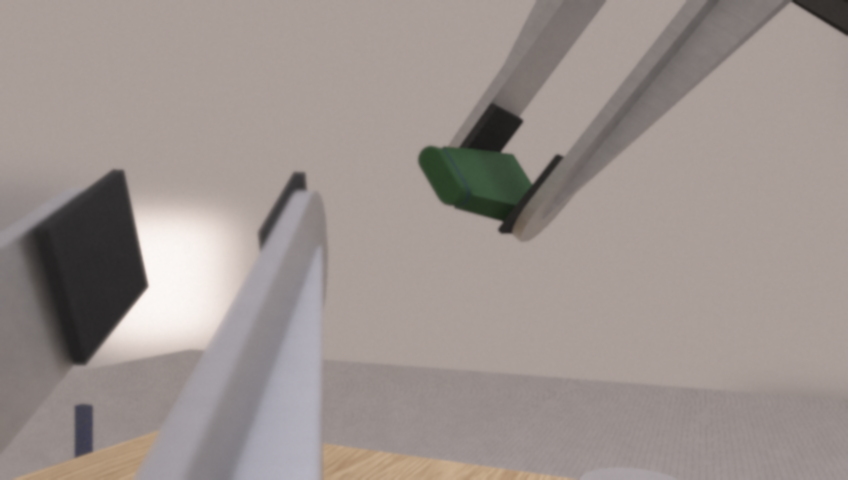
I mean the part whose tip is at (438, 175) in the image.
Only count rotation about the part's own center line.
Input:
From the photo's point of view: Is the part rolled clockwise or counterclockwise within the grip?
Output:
Clockwise
